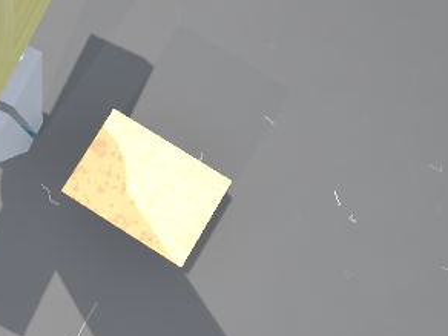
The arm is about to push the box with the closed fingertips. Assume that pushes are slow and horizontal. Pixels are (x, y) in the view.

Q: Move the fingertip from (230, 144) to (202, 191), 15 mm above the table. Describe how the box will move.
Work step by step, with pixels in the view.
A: In the view, it goes mostly down.
The center of mass is at (147, 188).
The push's line passes right of the center of mass.
Pushing down, right of the center of mass, turns it clockwise.
Answer: It slides, and turns clockwise by about 25° (seen from above).
